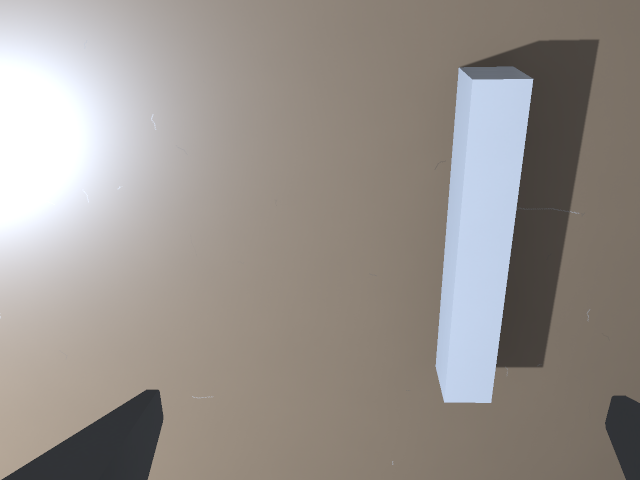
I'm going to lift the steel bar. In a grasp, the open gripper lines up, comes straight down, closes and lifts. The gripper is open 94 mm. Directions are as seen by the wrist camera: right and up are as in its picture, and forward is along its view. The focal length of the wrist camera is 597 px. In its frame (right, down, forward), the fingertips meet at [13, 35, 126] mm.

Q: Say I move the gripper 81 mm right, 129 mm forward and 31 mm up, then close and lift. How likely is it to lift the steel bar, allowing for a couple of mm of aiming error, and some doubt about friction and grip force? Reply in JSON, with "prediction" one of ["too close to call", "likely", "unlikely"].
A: {"prediction": "likely"}
